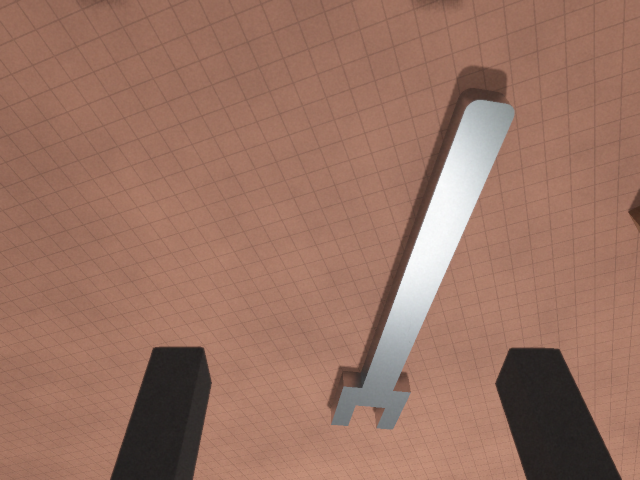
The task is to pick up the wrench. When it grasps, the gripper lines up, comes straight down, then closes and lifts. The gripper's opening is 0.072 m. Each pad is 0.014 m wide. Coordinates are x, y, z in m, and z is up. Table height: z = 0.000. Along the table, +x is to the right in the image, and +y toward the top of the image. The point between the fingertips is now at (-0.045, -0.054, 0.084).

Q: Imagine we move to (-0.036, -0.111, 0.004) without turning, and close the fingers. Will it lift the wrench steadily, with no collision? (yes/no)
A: yes

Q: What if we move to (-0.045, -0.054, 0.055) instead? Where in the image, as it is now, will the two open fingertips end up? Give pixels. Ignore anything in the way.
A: (226, 279) and (471, 280)

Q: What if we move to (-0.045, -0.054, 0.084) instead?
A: (209, 362) and (499, 363)

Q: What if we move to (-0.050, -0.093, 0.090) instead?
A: (208, 463) and (457, 464)

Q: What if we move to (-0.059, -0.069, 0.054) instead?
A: (187, 313) and (415, 313)

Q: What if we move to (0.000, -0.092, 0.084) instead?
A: (378, 439) and (619, 439)

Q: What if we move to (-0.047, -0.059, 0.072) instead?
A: (212, 335) and (475, 336)
